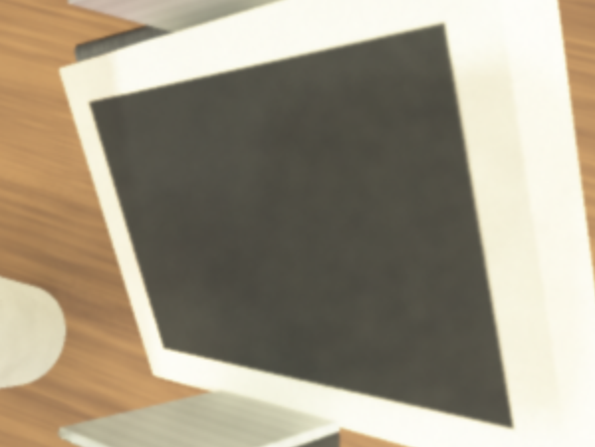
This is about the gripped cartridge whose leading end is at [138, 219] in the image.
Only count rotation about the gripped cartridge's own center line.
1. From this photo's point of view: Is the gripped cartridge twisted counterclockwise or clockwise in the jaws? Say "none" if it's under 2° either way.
Counterclockwise

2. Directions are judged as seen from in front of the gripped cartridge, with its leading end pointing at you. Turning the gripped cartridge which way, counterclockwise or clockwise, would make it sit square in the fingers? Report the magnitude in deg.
20° counterclockwise

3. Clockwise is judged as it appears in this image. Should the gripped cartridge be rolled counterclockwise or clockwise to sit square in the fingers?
Clockwise

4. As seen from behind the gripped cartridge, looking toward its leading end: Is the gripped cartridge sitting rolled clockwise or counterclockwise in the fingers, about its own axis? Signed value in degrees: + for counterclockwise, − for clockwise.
+20

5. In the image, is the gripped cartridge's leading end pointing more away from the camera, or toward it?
Away
